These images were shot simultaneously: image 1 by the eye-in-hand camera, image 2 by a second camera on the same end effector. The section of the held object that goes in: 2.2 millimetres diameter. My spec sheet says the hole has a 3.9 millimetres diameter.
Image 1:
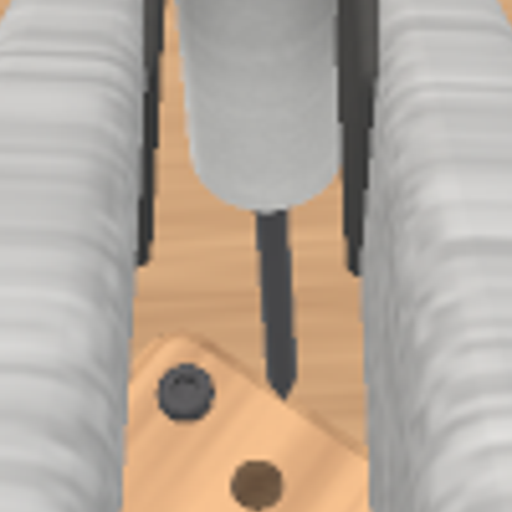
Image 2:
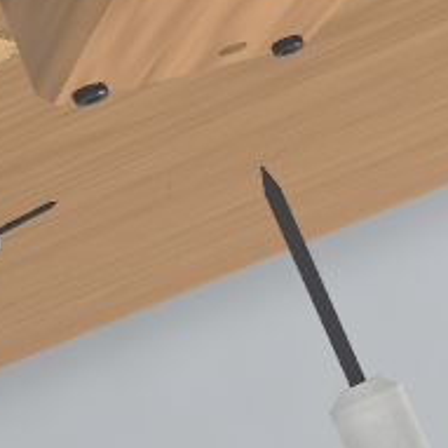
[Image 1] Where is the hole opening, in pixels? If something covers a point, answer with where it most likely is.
(257, 485)
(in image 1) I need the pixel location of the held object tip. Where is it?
(283, 399)
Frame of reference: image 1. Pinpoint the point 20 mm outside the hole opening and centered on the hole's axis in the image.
(259, 347)
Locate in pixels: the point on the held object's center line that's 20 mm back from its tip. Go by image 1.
(273, 243)
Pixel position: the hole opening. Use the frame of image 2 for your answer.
(232, 49)
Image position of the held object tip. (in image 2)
(261, 166)
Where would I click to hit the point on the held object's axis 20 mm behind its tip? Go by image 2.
(327, 314)
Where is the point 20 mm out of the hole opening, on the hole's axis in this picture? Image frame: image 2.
(291, 199)
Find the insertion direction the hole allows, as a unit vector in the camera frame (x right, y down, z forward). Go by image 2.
[-0.36, -0.93, -0.01]
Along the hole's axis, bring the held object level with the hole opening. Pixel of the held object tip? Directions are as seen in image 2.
(217, 53)
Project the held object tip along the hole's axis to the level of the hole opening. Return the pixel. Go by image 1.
(280, 500)
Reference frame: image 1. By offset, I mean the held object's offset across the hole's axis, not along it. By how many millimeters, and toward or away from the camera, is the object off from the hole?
1.1 mm toward the camera.
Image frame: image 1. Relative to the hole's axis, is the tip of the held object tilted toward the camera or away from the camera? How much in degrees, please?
0°
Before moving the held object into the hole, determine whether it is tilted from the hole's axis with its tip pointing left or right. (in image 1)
right
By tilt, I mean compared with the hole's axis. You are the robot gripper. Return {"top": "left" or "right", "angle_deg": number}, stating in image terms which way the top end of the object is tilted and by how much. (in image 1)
{"top": "left", "angle_deg": 3}
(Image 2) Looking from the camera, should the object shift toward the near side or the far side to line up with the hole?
Far side
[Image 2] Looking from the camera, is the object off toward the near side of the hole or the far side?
Near side
